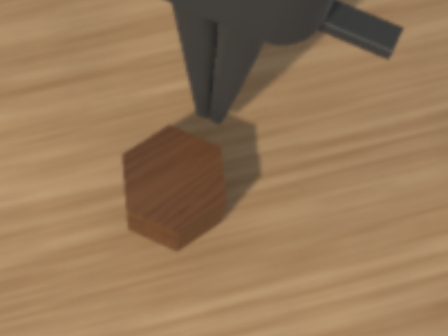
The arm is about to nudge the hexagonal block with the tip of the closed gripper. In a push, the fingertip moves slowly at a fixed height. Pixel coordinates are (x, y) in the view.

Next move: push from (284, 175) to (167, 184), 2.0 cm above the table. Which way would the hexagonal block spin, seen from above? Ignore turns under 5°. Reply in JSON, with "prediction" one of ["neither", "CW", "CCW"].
{"prediction": "neither"}
